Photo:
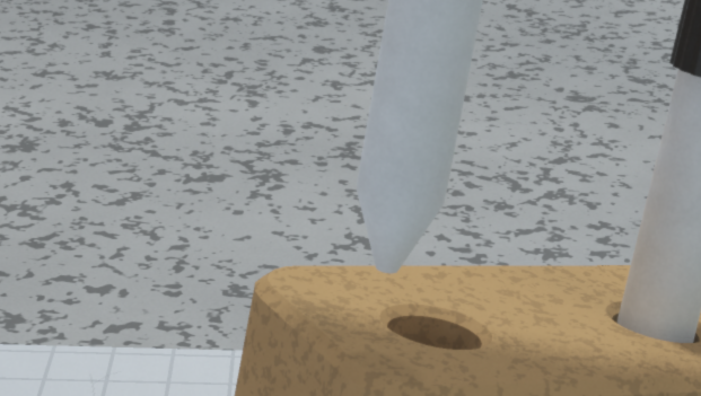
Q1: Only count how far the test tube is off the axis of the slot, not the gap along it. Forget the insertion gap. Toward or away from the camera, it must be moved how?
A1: Away from the camera
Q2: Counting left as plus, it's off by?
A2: 7.8 mm
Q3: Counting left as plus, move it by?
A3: -7.8 mm
